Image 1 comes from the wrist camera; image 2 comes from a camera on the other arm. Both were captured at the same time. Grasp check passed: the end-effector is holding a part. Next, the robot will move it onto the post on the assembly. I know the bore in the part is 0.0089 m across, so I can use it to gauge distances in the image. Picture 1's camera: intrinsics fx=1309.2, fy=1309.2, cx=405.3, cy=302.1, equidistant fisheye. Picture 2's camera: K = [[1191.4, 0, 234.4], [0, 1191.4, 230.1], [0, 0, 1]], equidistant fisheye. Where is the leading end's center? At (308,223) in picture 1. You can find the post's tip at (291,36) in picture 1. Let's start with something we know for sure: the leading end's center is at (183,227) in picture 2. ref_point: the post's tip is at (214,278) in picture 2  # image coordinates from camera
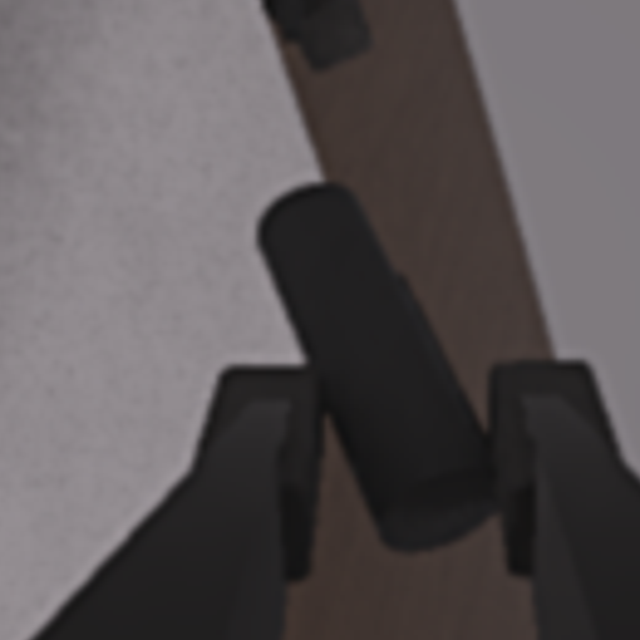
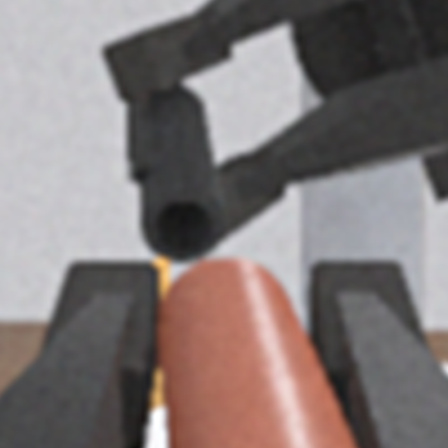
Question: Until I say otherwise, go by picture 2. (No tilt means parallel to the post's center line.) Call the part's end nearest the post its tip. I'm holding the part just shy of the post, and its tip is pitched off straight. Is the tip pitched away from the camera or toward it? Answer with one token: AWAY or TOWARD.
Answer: AWAY

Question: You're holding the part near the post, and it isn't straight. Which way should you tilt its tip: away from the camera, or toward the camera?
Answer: toward
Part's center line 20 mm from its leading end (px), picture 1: (365,348)
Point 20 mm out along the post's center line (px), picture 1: (301,146)
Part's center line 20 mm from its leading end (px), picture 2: (176,168)
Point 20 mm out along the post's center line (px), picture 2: (204,237)
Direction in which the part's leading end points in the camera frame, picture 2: [0.09, 0.48, -0.87]
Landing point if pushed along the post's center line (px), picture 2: (194,286)
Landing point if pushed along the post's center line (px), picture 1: (291,51)

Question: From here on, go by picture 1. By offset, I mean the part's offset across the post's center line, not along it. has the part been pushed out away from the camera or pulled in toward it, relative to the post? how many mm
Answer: pushed out away from the camera, 2.6 mm

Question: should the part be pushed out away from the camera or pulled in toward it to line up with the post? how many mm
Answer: pulled in toward the camera, 2.6 mm

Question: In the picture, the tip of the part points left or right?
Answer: left

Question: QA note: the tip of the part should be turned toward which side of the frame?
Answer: Right
